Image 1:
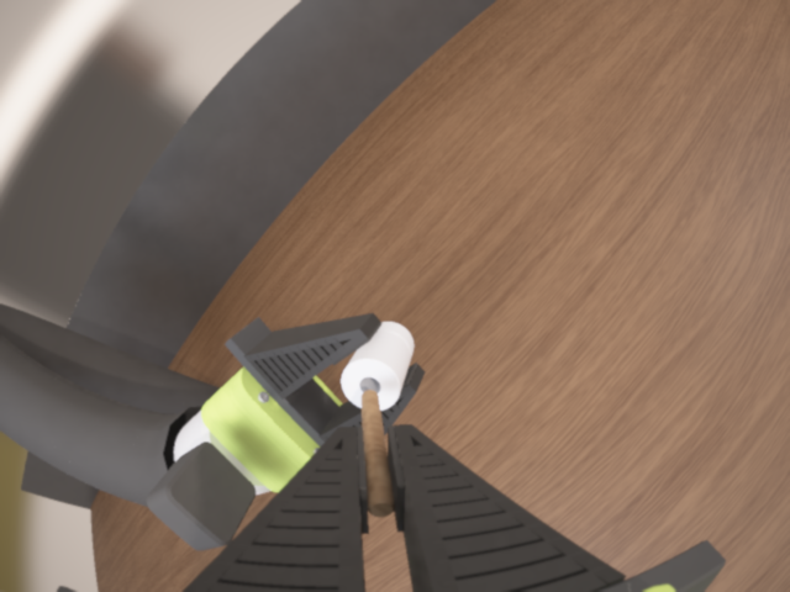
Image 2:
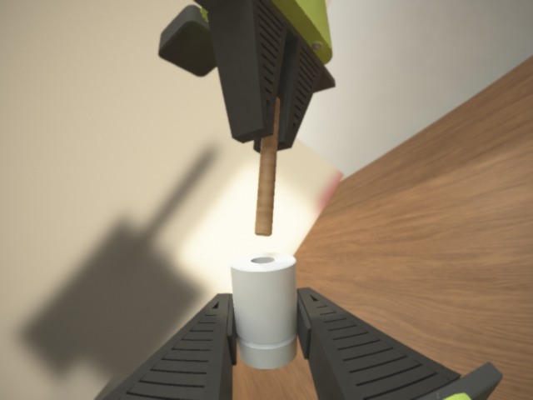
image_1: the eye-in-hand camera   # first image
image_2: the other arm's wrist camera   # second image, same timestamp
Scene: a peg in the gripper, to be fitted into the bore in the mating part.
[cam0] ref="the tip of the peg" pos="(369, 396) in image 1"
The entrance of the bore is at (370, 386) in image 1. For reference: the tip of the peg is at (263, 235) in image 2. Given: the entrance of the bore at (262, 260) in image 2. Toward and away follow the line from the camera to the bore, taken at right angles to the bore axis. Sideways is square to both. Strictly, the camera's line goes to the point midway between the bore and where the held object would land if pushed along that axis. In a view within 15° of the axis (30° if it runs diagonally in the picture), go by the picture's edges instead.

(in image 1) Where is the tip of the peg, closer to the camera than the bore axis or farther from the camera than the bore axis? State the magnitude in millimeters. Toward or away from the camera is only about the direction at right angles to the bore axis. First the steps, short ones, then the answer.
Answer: Image 1: tip at (369, 396), bore at (370, 386)
Image 2: tip at (263, 235), bore at (262, 260)
Let g be the gap along the axis, d the offset away from image 1's camera, and s the offset to the right in image 1
s ≈ 1.3 mm
In image 1 it looks 2.9 mm out along the axis: 0.56 g + 0.83 d - 0.01 s = 2.9
In image 2 it looks 7.3 mm out along the axis: 0.96 g - 0.23 d + 0.13 s = 7.3
Solving: g = 7.1 mm, d = -1.3 mm
Answer: 1.3 mm closer
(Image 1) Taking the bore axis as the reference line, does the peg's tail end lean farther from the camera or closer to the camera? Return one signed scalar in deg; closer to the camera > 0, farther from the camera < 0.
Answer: 10
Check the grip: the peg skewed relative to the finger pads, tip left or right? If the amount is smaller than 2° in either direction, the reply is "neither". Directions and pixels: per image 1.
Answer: neither
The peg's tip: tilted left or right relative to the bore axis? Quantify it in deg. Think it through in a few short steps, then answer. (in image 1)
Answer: Tip at (369, 396)
30 mm back along its center line: (375, 456)
If it were straight, that would be at (340, 460)
The difference has a component of 29.4 px right
At about 4.21 px/mm, that's 29.4 / 4.21 = 7.0 mm
Its tail end leans asin(7.0 / 30) = 13° that way, so its tip points left
Answer: 13° left
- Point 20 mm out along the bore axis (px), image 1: (353, 422)
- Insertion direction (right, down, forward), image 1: [0.18, -0.29, 0.94]
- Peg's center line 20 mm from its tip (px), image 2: (267, 172)
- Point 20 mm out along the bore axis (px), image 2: (259, 192)
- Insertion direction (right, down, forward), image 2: [0.05, 1.00, 0.04]
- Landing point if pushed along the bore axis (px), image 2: (264, 258)
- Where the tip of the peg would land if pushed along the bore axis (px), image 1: (374, 385)
